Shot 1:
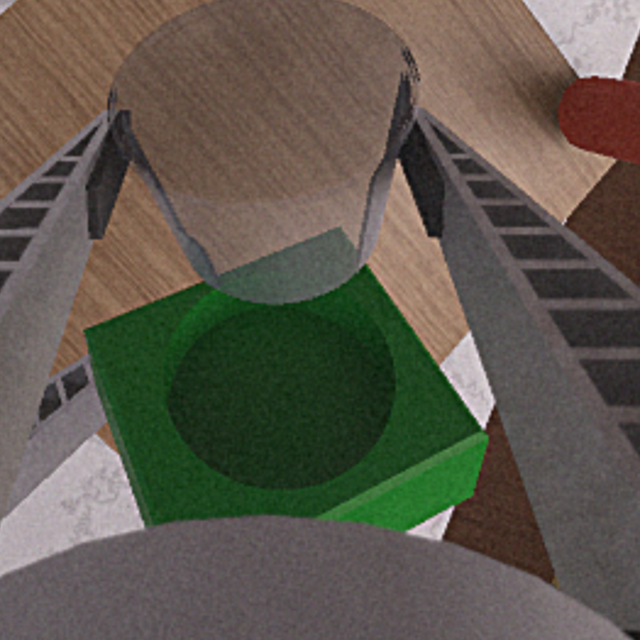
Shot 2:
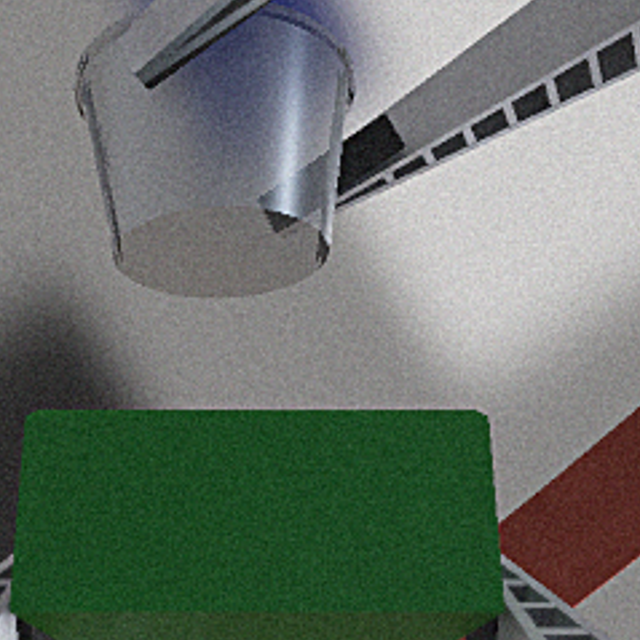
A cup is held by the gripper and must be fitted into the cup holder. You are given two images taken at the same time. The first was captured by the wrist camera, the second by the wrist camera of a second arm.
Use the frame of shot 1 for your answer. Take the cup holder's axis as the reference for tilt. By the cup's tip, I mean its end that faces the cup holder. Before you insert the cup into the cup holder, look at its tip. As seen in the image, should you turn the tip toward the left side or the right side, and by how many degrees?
The left side, 5 degrees
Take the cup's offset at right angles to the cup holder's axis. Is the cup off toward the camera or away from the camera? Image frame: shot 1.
away from the camera
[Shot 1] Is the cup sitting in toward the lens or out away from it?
out
